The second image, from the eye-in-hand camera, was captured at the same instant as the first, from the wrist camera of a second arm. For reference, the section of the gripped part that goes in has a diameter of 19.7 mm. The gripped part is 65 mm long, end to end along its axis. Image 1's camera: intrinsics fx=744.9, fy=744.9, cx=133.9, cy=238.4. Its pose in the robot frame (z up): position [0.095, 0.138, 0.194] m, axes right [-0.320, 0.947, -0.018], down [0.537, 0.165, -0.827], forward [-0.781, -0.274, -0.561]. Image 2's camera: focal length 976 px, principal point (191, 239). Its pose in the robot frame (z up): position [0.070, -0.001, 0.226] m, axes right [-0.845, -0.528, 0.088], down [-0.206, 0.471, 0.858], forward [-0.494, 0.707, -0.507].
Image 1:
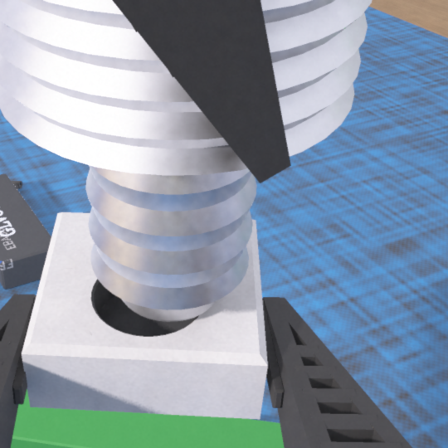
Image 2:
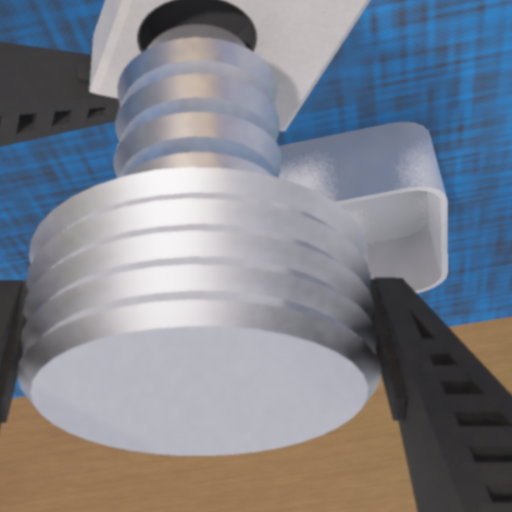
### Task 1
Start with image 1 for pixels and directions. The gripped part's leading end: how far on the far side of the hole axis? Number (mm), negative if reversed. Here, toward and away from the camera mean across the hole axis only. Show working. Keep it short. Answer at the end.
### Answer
Image 1: leading end at (168, 285), hole at (148, 294)
Image 2: leading end at (197, 60), hole at (197, 40)
Let g be the gap along the axis, d the offset away from image 1's camera, and s the offset to the right in image 1
s ≈ 3.8 mm
In image 1 it looks 1.6 mm out along the axis: 0.73 g + 0.69 d - 0.01 s = 1.6
In image 2 it looks 0.0 mm across the axis (right is positive): 0.96 d - 0.27 s = 0.0
Solving: g = 1.2 mm, d = 1.1 mm
Answer: 1.1
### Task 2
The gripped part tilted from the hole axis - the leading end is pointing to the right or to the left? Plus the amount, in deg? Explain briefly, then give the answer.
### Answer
Leading end at (168, 285)
30 mm back along its center line: (171, 148)
If it were straight, that would be at (171, 148)
The difference has a component of 0.0 px to the right
At about 6.23 px/mm, that's 0.0 / 6.23 = 0.0 mm
Its rear end leans asin(0.0 / 30) = 0° that way
Answer: 0°
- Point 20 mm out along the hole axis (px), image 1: (148, 208)
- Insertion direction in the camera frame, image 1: [0.01, 0.78, 0.63]
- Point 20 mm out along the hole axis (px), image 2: (197, 129)
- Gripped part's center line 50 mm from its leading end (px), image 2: (198, 306)
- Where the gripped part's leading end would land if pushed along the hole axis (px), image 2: (197, 55)
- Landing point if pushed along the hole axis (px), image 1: (168, 291)
